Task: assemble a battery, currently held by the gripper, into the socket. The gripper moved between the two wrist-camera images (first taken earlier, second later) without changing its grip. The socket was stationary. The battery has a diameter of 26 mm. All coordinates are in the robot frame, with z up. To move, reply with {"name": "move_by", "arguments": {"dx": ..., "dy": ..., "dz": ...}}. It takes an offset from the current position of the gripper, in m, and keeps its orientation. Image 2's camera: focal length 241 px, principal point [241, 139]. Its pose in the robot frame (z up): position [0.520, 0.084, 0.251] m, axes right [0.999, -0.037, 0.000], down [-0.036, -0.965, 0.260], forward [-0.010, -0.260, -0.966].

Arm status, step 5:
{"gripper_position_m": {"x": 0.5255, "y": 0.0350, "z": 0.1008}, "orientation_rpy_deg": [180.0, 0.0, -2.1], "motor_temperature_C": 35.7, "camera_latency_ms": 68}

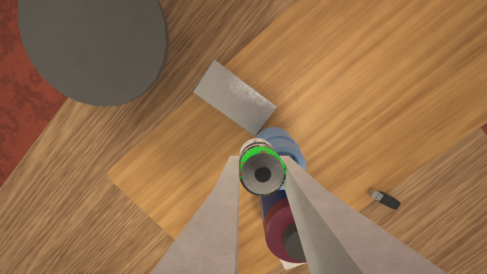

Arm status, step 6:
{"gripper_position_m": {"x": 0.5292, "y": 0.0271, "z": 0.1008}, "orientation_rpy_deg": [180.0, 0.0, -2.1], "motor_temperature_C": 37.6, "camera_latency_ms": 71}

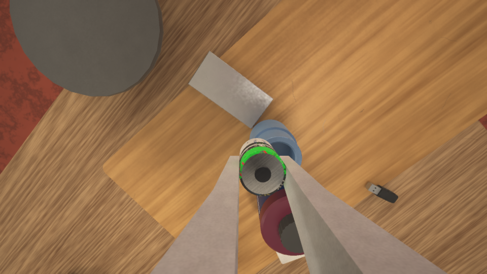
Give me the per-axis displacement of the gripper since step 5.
{"x": 0.0037, "y": -0.0079, "z": 0.0000}
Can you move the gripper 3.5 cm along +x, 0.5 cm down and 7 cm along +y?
{"name": "move_by", "arguments": {"dx": 0.0350, "dy": 0.0700, "dz": -0.0050}}
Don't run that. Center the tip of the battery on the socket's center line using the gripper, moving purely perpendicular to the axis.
{"name": "move_by", "arguments": {"dx": 0.0176, "dy": -0.0077, "dz": 0.0000}}
